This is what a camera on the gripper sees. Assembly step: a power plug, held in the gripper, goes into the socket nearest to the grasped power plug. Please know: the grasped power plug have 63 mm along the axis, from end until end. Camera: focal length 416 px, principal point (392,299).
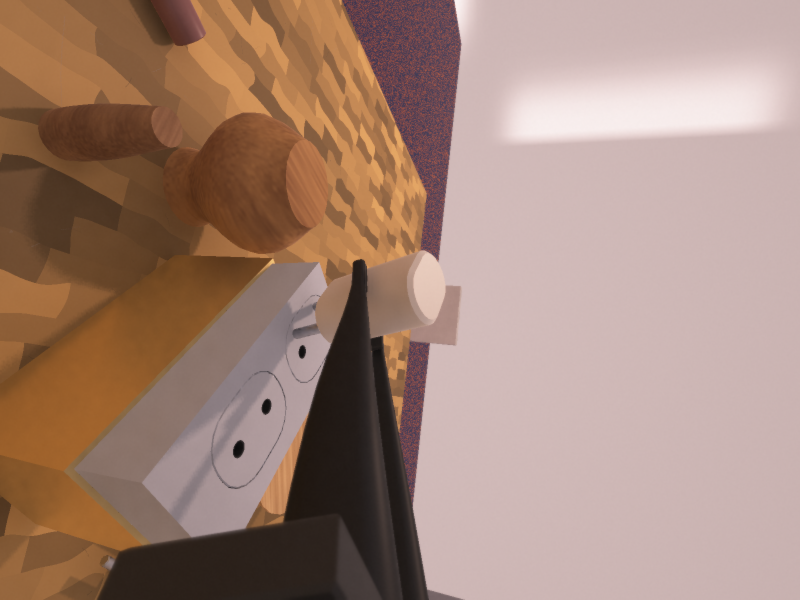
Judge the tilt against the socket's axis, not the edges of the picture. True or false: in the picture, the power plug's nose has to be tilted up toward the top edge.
True

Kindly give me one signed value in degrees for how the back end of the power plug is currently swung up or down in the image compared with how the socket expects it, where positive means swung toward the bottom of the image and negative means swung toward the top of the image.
-12°

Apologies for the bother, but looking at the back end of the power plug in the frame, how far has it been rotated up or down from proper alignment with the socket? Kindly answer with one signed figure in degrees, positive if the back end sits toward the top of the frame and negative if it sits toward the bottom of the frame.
+12°

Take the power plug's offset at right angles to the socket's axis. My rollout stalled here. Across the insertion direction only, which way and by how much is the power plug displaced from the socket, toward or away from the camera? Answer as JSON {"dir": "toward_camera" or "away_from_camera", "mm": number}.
{"dir": "toward_camera", "mm": 7}

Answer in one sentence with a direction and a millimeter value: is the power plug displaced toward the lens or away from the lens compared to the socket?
It is displaced 7 mm toward the lens.

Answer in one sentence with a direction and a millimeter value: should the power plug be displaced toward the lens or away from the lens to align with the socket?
It should be displaced 7 mm away from the lens.

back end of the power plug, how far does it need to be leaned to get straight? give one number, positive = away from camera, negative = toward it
+13°

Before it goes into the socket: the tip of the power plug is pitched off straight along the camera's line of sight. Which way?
Away from the lens

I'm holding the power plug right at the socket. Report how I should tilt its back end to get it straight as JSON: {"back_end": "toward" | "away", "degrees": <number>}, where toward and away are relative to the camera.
{"back_end": "away", "degrees": 13}

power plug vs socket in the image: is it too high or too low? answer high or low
high

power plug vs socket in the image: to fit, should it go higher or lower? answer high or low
low

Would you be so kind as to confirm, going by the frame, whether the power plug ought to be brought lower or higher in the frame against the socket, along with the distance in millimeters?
Lower, 8 mm
